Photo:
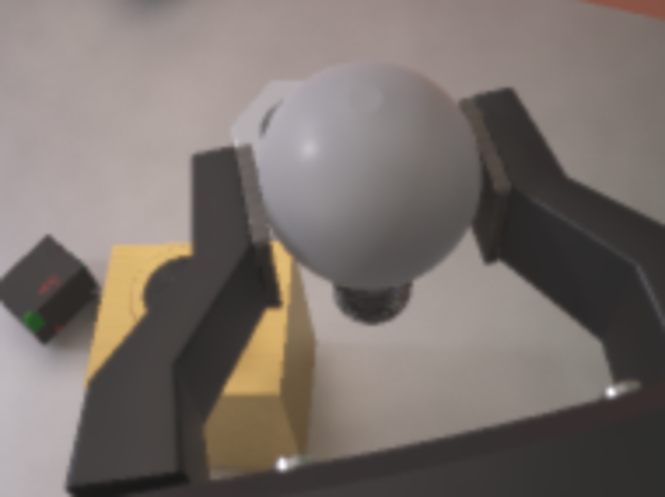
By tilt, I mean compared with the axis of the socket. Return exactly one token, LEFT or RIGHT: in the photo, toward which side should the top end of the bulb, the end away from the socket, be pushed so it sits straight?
LEFT
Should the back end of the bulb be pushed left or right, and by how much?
Left, 3°
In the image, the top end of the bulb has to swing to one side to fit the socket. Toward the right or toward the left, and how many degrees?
Toward the left, 3°
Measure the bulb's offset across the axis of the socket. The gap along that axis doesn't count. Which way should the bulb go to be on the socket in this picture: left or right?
left
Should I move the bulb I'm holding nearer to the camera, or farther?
I should move it farther.
